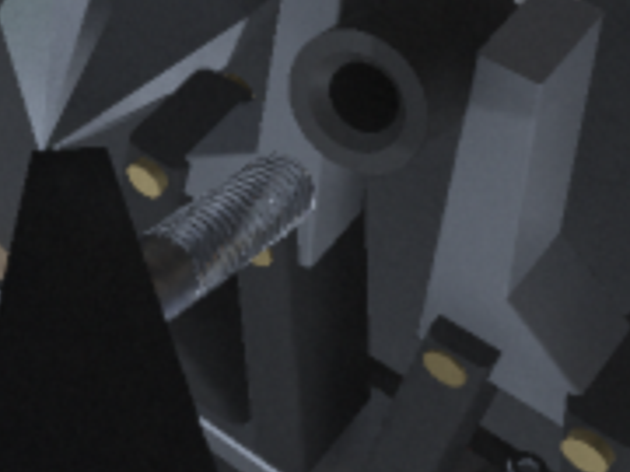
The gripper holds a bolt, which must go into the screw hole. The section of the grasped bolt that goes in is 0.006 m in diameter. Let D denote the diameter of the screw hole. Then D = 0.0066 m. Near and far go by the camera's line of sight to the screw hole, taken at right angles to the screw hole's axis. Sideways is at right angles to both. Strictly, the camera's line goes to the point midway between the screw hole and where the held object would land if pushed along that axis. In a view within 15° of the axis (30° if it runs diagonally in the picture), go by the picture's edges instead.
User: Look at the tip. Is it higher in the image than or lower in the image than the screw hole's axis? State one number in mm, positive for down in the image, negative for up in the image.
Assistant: 2.3
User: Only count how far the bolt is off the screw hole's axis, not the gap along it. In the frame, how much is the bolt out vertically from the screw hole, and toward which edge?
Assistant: 2.3 mm, toward the bottom edge
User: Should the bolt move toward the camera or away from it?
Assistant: away
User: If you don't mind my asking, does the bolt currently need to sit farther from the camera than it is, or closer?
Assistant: farther
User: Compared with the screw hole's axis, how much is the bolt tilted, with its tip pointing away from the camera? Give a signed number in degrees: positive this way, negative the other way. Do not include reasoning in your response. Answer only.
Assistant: 0
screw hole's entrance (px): (355, 102)
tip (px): (283, 187)
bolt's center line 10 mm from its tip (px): (210, 238)
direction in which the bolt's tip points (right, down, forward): [0.67, -0.32, 0.67]
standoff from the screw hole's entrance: 17.0 mm
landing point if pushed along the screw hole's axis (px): (390, 111)
